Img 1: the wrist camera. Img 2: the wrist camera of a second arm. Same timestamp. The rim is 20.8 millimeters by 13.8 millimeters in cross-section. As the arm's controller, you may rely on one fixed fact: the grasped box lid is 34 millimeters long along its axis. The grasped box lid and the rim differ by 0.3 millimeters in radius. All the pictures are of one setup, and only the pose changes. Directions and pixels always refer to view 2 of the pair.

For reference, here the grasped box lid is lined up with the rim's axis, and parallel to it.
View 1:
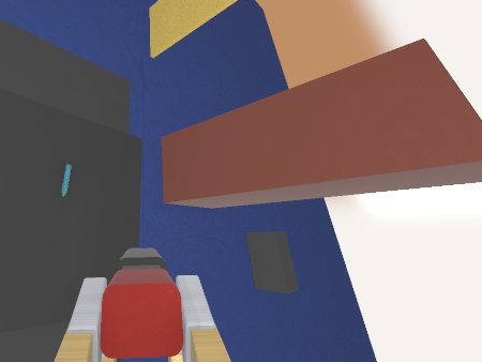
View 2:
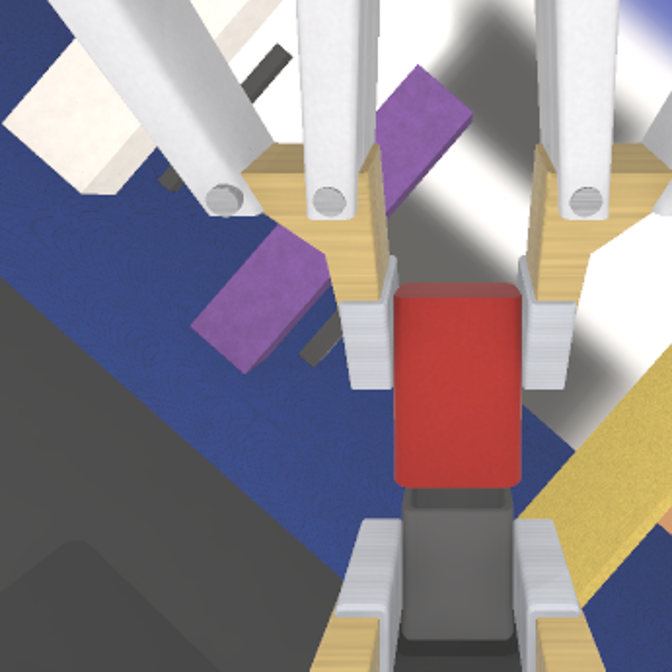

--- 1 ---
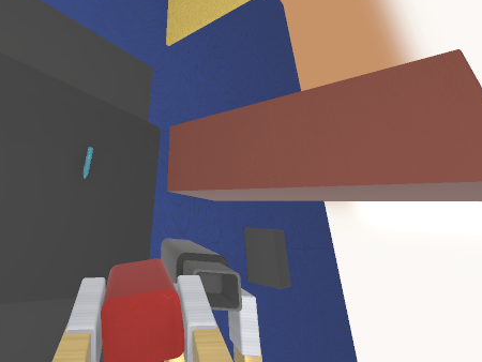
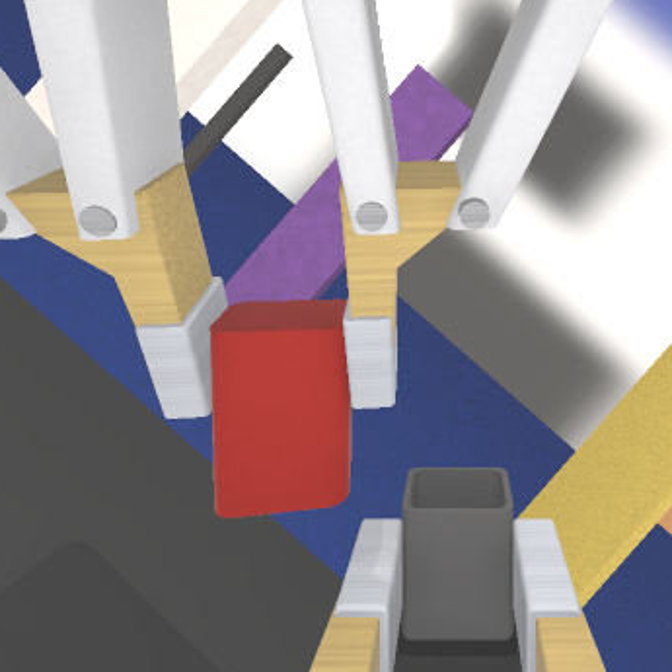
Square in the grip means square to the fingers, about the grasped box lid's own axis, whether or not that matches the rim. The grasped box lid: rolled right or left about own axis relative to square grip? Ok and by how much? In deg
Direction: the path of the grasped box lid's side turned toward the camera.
Right, 6°
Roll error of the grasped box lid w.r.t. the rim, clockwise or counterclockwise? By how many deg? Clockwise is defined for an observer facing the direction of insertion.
Counterclockwise, 11°
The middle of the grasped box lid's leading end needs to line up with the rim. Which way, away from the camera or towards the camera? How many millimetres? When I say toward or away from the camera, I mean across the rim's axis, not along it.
Towards, 6.4 mm
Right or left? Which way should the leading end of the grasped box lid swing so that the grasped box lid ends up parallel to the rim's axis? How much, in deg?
Right, 1°
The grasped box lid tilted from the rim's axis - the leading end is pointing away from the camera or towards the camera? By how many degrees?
Away, 6°
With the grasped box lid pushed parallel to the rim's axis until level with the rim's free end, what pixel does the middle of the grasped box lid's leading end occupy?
[288, 487]

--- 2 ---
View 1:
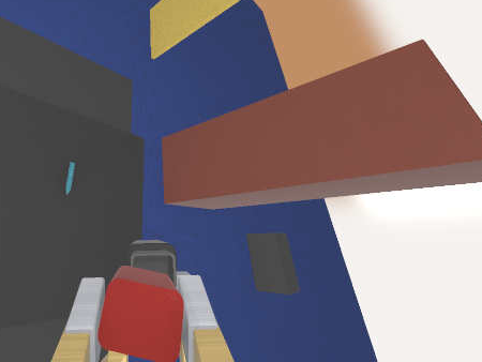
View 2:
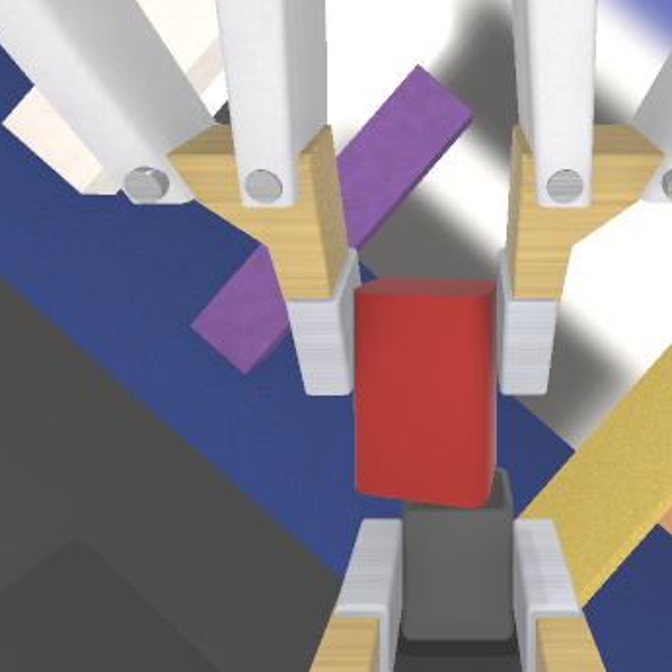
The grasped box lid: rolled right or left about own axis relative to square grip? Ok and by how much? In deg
Left, 11°
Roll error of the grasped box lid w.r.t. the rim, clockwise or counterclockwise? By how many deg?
Clockwise, 11°
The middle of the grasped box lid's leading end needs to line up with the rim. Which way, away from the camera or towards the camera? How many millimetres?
Away, 6.6 mm
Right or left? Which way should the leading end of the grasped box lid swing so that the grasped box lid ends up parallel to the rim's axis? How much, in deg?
0°
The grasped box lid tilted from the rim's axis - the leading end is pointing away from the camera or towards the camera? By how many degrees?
0°
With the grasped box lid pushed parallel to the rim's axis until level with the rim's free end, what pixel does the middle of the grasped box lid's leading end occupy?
[428, 510]
